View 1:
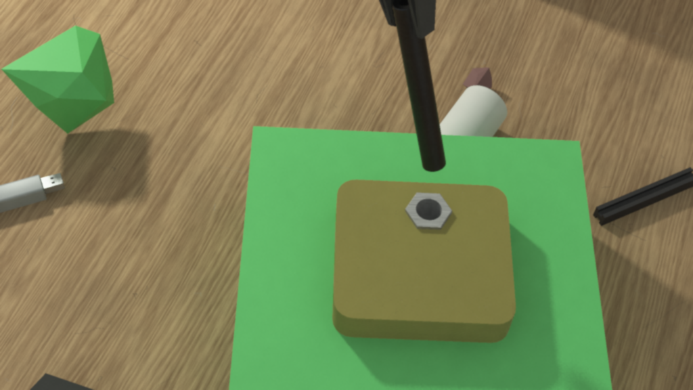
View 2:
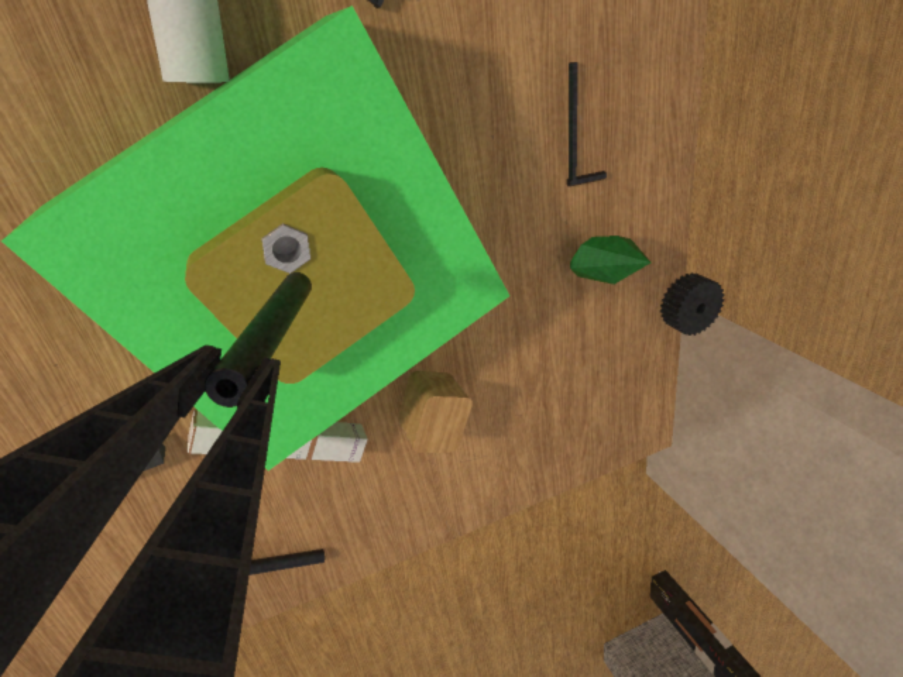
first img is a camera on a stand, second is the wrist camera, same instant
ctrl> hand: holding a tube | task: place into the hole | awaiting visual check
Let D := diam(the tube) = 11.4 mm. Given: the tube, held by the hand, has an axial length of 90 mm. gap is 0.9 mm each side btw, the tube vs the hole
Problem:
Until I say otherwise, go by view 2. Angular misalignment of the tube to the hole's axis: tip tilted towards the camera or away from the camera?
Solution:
Away
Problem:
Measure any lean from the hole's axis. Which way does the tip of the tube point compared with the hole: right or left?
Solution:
Right
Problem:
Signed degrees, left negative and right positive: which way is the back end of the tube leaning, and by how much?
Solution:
-17°
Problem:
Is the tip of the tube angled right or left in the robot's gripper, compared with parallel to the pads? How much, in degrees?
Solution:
0 degrees
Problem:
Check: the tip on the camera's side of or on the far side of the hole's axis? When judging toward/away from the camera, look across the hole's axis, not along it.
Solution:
Far side
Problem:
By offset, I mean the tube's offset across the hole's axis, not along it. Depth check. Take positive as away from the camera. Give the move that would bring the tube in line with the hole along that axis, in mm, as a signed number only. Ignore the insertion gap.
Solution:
-2.6
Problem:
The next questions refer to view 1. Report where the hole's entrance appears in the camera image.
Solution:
(428, 209)
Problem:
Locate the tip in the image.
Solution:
(434, 163)
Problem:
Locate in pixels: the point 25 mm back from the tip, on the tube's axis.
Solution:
(426, 123)
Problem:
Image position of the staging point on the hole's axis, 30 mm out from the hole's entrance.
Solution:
(435, 174)
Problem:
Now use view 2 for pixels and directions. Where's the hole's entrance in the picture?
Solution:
(286, 249)
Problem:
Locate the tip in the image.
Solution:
(297, 285)
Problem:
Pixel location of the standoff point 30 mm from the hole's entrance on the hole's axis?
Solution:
(295, 270)
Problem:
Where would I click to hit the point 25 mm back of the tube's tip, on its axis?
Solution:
(283, 305)
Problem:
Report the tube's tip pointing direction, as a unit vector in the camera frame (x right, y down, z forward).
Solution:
[-0.06, -0.39, 0.92]
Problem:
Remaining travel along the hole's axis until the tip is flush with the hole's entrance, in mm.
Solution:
41.2 mm
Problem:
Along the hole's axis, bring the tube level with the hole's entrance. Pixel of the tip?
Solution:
(286, 255)
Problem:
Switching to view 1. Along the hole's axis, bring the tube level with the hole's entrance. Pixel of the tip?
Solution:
(425, 212)
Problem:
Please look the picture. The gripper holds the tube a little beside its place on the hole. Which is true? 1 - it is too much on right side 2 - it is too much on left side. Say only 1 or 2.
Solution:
2
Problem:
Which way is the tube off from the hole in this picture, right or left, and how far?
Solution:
Left, 1.7 mm
